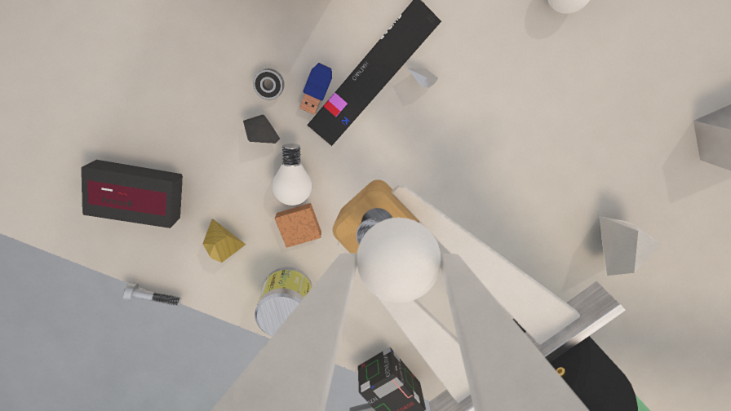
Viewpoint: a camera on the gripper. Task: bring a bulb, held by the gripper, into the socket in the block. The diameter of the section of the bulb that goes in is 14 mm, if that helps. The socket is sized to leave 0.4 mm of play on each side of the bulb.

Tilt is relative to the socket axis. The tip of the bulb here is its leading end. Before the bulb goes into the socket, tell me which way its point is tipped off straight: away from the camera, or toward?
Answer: Away
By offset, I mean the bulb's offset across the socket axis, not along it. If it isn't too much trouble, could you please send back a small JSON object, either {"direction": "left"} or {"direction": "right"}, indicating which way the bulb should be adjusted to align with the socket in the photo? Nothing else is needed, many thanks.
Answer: {"direction": "right"}
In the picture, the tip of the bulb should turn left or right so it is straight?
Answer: right
